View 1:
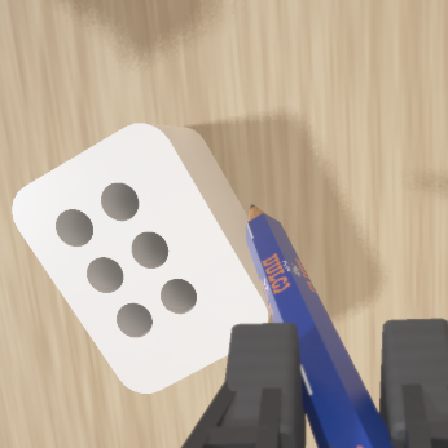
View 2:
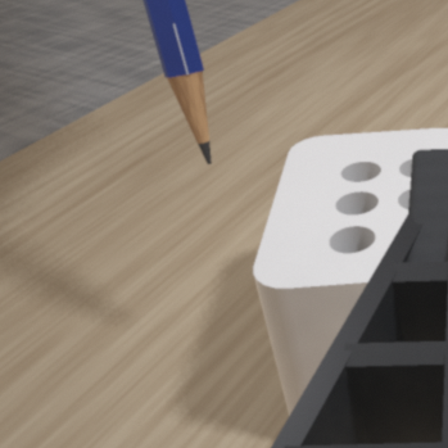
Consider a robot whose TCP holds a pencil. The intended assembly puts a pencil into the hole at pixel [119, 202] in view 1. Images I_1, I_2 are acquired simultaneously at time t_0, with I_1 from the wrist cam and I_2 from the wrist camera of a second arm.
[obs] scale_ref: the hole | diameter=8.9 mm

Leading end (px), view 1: (252, 206)
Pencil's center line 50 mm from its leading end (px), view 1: (290, 295)
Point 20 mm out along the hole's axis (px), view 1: (90, 210)
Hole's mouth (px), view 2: (352, 239)
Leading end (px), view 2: (209, 163)
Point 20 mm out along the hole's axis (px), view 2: (337, 148)
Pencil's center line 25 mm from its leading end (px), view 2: (175, 39)
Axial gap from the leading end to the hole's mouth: 10.3 mm
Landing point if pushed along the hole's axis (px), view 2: (221, 206)
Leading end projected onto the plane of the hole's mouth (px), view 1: (257, 201)

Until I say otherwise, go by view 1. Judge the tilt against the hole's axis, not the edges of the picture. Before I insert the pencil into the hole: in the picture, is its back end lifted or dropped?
Dropped

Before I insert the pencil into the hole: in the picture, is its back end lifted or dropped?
Dropped

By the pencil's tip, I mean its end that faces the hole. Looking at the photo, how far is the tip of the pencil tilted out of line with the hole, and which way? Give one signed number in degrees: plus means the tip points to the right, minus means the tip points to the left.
-13°

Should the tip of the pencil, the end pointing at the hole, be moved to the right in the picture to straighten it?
Yes

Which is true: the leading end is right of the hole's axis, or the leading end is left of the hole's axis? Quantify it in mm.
Right, 32.2 mm

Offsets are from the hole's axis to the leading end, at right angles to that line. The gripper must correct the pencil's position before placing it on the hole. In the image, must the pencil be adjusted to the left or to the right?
To the left

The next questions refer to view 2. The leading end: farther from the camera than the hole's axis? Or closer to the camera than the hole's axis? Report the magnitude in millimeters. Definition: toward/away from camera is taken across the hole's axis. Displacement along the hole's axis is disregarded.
Farther, 22.0 mm

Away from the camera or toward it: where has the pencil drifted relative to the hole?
Away from it

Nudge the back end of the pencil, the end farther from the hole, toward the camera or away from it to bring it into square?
Toward the camera
